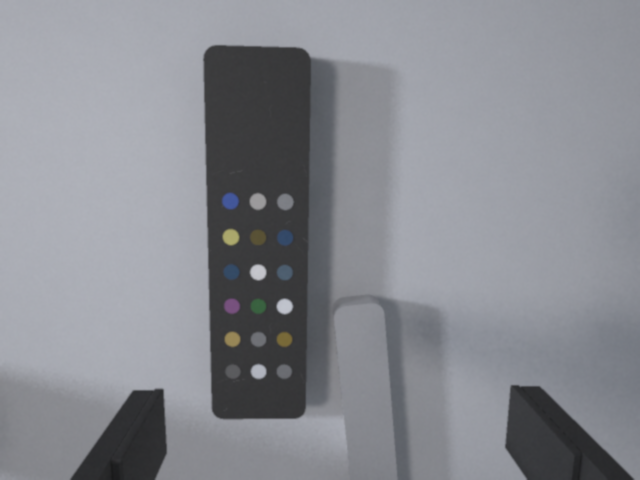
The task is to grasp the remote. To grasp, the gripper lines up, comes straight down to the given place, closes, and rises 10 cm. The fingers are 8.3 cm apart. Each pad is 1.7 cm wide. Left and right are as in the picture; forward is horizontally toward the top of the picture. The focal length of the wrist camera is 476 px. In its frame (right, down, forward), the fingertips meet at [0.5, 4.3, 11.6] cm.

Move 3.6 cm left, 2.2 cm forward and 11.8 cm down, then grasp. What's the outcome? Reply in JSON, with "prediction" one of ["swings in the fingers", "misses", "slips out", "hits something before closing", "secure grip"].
{"prediction": "secure grip"}
